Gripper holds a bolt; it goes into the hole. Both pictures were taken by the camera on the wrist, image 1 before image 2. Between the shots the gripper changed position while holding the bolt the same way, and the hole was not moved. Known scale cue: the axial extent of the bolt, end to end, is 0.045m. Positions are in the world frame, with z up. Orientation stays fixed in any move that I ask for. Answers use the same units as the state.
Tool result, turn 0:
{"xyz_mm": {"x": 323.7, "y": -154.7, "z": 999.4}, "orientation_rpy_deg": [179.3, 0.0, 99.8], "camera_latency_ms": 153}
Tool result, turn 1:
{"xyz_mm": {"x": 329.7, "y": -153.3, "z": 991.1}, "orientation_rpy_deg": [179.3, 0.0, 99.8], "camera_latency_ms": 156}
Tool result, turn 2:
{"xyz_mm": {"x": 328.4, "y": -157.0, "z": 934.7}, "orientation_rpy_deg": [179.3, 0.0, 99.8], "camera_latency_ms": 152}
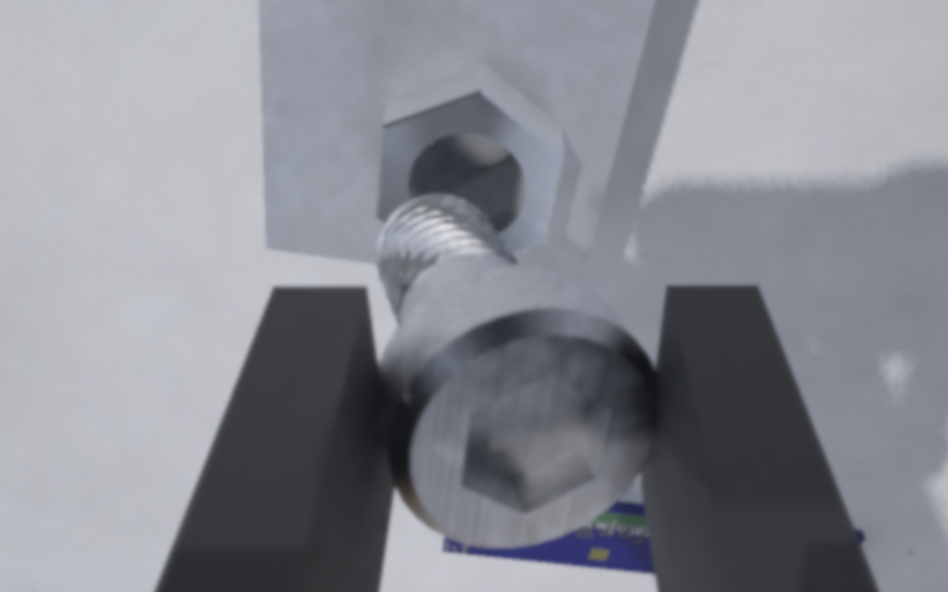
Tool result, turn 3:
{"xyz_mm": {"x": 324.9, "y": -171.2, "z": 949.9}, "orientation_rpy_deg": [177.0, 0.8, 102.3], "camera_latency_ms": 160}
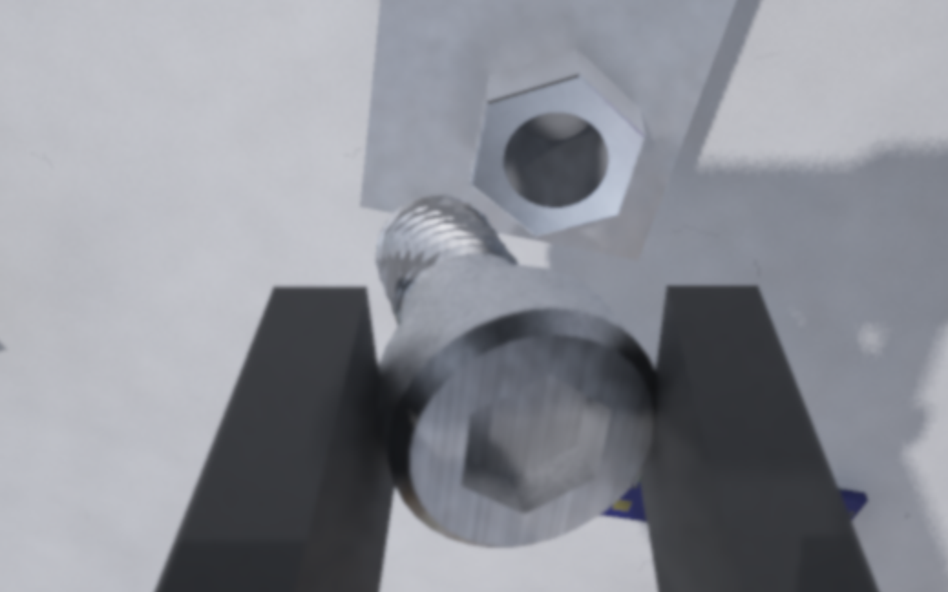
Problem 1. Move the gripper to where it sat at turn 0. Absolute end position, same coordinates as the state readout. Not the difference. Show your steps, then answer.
Now at {"x": 324.9, "y": -171.2, "z": 949.9}
Move by {"x": -1.2, "y": 16.5, "z": 49.5}
x: 324.9 - 1.2 = 323.7
y: -171.2 + 16.5 = -154.7
z: 949.9 + 49.5 = 999.4
Answer: {"x": 323.7, "y": -154.7, "z": 999.4}
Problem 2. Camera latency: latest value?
160 ms
